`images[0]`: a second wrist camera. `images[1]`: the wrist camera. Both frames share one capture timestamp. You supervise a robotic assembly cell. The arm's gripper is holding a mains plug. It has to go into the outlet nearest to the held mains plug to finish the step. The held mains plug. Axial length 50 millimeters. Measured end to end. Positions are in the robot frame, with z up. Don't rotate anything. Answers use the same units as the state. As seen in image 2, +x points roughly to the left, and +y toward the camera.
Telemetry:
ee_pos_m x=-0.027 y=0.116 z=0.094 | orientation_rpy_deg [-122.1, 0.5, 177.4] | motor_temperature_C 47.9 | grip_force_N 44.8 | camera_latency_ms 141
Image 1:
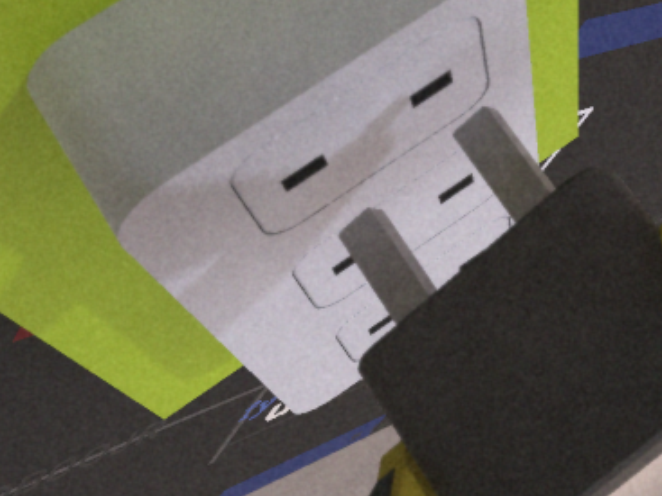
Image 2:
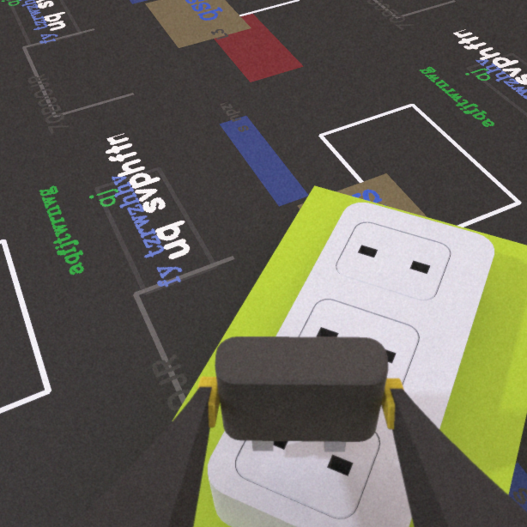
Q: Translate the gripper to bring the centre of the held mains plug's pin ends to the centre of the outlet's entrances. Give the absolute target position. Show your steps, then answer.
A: Now at x=-0.027 y=0.116 z=0.094
Move by x=-0.003 y=-0.003 z=-0.010
x: -0.027 - 0.003 = -0.030
y: 0.116 - 0.003 = 0.113
z: 0.094 - 0.010 = 0.084
Final answer: x=-0.030 y=0.113 z=0.084
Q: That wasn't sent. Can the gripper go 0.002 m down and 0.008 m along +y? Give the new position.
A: x=-0.027 y=0.124 z=0.092
